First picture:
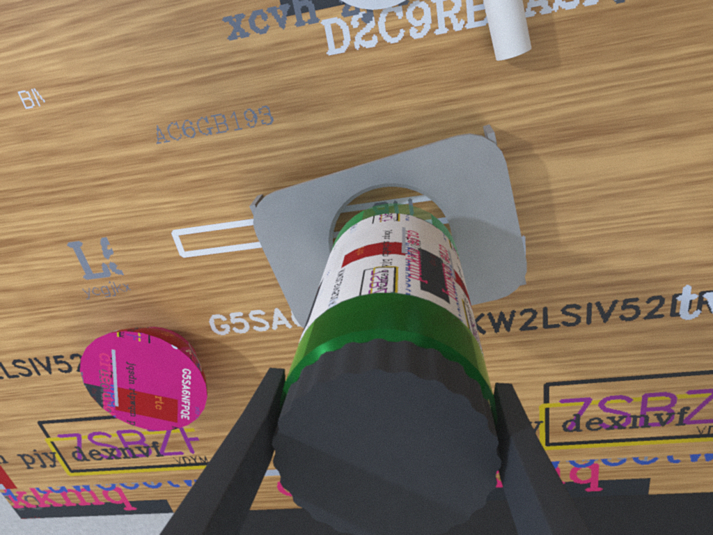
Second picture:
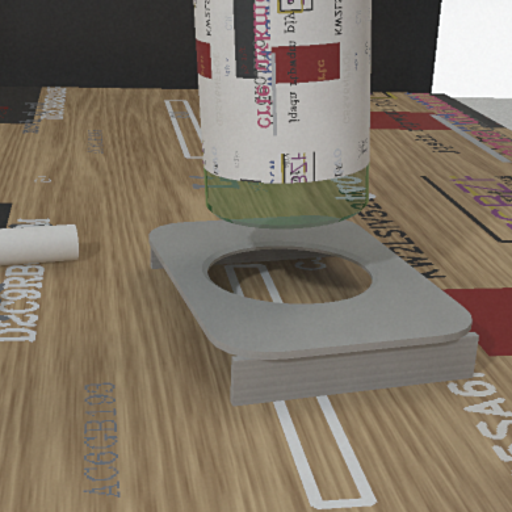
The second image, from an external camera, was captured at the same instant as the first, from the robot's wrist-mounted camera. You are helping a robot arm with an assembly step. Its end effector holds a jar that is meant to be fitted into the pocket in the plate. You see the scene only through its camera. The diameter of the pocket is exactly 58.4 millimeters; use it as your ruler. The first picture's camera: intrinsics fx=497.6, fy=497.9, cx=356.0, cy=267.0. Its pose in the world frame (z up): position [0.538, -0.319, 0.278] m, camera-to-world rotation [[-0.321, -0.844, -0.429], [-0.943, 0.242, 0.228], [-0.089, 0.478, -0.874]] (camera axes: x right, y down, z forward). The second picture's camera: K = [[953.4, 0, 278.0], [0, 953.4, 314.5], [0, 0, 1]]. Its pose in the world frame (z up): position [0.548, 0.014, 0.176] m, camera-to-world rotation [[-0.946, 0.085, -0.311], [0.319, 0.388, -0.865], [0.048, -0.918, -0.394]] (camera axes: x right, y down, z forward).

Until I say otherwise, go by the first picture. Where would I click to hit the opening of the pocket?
(391, 244)
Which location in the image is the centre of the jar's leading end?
(394, 262)
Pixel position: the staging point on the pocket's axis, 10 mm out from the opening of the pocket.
(391, 253)
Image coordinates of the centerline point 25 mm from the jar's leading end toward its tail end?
(392, 287)
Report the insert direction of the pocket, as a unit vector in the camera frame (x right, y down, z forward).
[0.09, -0.48, 0.87]
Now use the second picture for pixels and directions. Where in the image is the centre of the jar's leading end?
(287, 205)
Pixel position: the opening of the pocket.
(290, 269)
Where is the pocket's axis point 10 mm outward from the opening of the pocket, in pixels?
(291, 243)
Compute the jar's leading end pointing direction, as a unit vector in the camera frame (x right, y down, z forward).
[0.03, 0.92, 0.39]
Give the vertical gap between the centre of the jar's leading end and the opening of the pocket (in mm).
23.1
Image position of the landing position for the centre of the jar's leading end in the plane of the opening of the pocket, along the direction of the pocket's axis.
(283, 268)
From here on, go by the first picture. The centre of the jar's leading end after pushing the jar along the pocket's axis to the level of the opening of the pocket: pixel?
(395, 240)
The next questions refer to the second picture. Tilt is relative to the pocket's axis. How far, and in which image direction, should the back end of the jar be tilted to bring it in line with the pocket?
4° to the right
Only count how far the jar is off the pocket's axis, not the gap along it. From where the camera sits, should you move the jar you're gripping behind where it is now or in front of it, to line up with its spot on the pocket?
In front
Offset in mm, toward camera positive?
-1.5 mm
